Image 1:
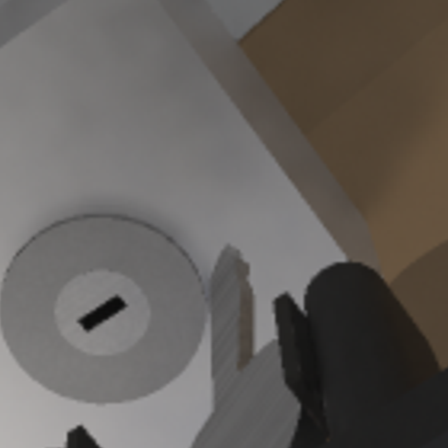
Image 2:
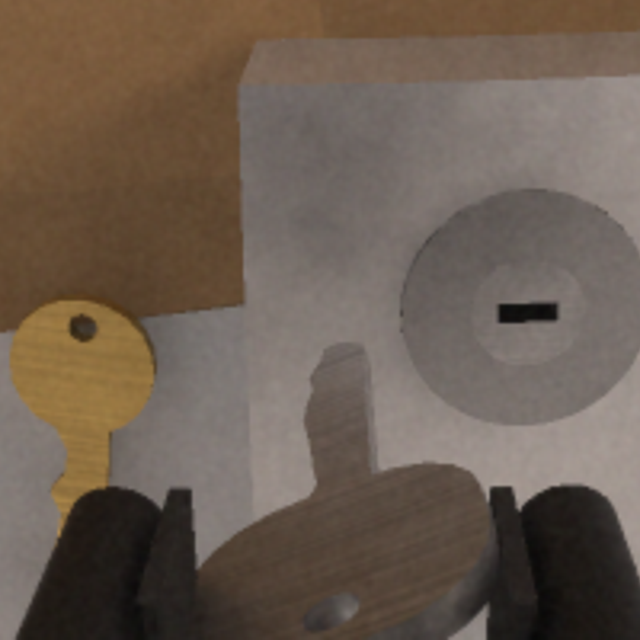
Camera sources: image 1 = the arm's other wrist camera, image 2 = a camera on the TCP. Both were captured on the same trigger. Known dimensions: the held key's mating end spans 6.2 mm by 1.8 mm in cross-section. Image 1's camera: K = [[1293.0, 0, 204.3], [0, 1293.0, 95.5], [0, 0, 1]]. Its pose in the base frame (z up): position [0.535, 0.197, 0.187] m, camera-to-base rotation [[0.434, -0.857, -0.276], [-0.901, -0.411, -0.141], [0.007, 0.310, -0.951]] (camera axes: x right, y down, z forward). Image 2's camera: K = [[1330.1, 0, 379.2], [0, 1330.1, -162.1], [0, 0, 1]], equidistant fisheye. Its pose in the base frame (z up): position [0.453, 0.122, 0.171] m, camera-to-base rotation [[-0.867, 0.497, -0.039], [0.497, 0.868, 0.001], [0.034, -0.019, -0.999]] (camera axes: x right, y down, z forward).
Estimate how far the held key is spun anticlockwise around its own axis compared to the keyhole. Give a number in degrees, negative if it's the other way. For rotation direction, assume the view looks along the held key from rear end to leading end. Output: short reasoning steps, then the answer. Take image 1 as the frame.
Across its leading end, its midline runs from [223, 249] to [236, 257]
Matched to the keyhole, that would run from [225, 247] to [234, 259]
So it's rolled about 23° anticlockwise
Answer: 23

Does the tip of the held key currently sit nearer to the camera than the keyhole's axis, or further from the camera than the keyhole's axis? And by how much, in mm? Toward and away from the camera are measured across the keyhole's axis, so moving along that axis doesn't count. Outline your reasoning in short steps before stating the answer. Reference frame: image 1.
Image 1: leading end at [229, 253], keyhole at [102, 313]
Image 2: leading end at [336, 353], keyhole at [528, 312]
Let g be the gap along the axis, d the offset away from image 1's camera, and s the offset to the right in image 1
s ≈ 15.4 mm
In image 1 it looks -9.0 mm out along the axis: 0.47 g + 0.88 d - 0.09 s = -9.0
In image 2 it looks -3.6 mm out along the axis: 0.36 g - 0.46 d - 0.81 s = -3.6
Solving: g = 8.1 mm, d = -13.0 mm
Answer: 13.0 mm nearer

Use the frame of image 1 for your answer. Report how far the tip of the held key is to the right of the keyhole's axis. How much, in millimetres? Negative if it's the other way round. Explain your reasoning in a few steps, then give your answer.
Leading end at [229, 253], keyhole at [102, 313]
Gap along the axis ≈ 8.2 mm
Pushed straight in, it lands at [228, 225]
Its miss has a component of 120.9 px to the right
Scale that way ≈ 7.85 px/mm
Offset = 120.9 / 7.85 = 15.4 mm
Answer: 15.4

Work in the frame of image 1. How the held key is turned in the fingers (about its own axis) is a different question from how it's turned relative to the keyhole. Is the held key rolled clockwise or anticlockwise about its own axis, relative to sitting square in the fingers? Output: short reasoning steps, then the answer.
Across its leading end, its midline runs from [223, 249] to [236, 257]
Square in the fingers, that would run from [225, 247] to [234, 259]
So it's rolled about 23° anticlockwise
Answer: anticlockwise
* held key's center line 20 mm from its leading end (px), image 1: [234, 334]
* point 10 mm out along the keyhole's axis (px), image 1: [96, 351]
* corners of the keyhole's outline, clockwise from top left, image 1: [77, 320], [118, 293], [128, 306], [87, 332]
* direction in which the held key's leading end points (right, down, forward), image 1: [-0.01, -0.31, 0.95]
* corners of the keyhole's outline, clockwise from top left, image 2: [497, 304], [559, 301], [558, 320], [497, 323]
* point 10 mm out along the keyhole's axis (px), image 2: [542, 345]
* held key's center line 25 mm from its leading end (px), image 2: [337, 460]
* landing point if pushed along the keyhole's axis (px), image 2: [336, 325]
